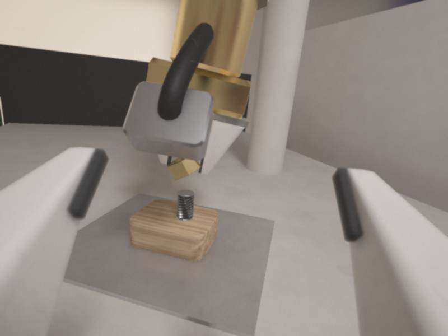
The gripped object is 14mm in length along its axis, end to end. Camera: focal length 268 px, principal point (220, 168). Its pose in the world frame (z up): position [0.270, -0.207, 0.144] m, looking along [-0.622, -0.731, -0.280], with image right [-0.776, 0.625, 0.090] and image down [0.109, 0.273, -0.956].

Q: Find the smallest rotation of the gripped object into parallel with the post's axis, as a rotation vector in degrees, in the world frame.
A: [-20, -23, 0]
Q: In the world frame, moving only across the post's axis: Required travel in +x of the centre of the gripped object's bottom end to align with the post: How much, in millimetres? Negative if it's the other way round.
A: 0
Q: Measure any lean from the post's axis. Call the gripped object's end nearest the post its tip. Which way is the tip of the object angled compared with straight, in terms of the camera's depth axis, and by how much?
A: Toward the camera, 5°
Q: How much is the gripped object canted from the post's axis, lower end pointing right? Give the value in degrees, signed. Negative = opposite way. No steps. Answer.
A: 30
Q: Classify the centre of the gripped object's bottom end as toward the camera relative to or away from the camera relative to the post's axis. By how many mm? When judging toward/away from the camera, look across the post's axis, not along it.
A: Can't tell exactly from this view: probably between 2 mm toward and 8 mm away. A closer look or another angle would help.
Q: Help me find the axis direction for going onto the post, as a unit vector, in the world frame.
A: [0.00, 0.00, -1.00]
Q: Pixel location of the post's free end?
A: (186, 192)
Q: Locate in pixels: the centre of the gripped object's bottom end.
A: (187, 172)
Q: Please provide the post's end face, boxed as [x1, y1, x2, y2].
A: [178, 189, 194, 195]
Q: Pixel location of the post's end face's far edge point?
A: (186, 189)
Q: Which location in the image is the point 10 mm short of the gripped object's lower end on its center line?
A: (182, 162)
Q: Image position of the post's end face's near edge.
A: (185, 195)
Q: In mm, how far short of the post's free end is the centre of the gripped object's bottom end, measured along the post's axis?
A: 19 mm
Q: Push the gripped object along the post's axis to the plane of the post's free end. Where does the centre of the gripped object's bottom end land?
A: (186, 192)
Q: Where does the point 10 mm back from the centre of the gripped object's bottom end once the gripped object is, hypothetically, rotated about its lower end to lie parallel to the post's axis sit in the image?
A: (187, 161)
